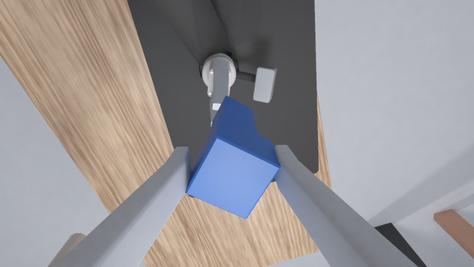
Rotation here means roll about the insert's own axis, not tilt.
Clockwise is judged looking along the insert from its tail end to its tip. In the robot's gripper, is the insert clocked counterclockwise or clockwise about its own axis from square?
Clockwise
